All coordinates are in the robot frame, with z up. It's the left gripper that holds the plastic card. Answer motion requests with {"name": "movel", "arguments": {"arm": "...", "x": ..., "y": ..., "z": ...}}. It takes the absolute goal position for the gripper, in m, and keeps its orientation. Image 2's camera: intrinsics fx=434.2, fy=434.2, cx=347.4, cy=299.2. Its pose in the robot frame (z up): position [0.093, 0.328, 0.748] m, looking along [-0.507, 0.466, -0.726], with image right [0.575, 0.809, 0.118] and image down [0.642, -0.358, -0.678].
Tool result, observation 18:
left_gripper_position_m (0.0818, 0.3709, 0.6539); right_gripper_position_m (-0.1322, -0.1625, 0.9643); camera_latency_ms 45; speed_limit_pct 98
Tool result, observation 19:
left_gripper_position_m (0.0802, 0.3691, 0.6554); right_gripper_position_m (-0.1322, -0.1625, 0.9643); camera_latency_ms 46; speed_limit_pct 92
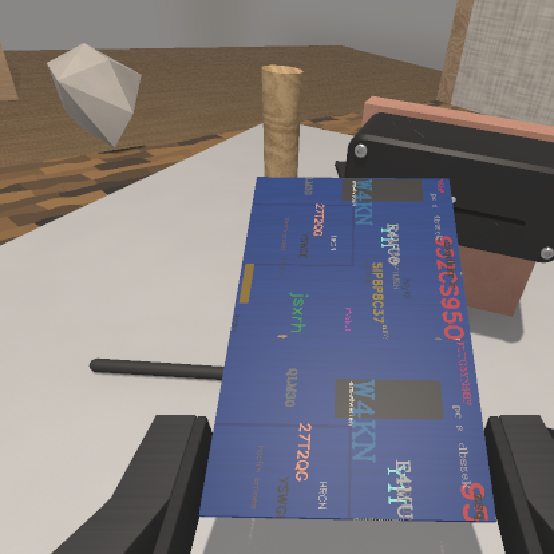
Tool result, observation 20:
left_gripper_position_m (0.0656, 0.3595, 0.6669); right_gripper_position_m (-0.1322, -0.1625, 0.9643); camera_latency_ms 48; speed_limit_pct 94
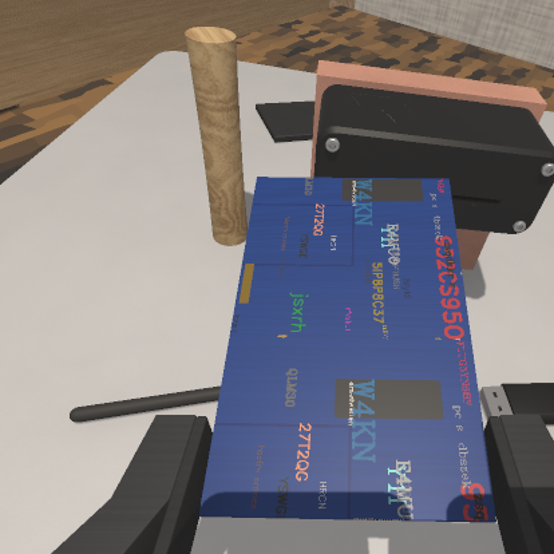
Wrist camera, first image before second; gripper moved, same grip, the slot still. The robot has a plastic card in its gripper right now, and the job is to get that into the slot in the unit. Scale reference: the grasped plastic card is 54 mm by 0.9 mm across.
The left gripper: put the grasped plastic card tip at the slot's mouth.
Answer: {"name": "movel", "arguments": {"arm": "left", "x": 0.0605, "y": 0.4006, "z": 0.6467}}

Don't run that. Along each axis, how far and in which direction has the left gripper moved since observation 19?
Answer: (-0.0146, -0.0096, 0.0115)

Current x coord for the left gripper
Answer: 0.0656
